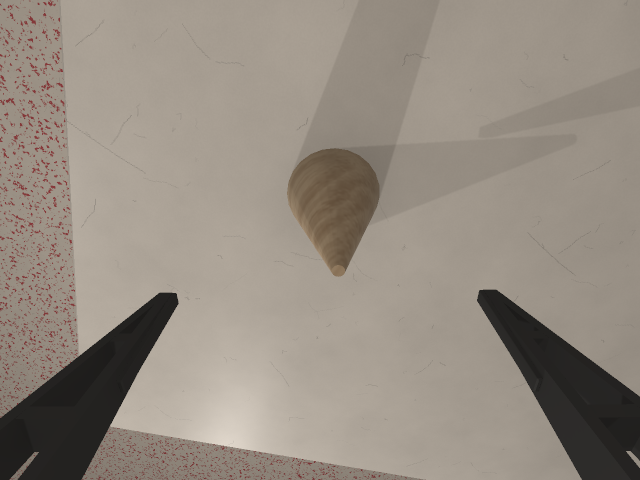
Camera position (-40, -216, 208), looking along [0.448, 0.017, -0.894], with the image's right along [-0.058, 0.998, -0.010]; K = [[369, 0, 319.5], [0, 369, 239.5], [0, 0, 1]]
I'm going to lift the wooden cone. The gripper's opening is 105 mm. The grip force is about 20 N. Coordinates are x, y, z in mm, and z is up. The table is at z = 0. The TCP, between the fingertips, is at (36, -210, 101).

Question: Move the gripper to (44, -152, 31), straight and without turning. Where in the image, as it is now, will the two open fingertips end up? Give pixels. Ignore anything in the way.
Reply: (335, 239) and (533, 237)

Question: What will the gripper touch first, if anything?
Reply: The wooden cone
